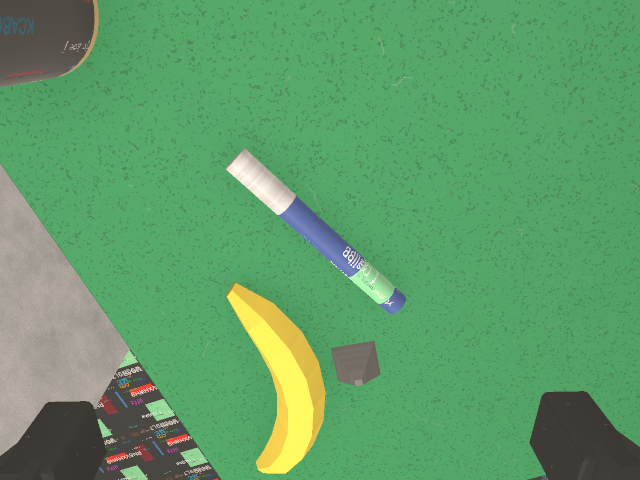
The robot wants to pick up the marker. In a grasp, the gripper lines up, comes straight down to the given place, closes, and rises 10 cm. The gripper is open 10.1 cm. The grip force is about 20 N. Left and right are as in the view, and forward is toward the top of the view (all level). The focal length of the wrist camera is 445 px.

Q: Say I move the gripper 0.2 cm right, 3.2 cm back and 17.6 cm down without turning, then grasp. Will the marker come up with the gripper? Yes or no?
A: Yes
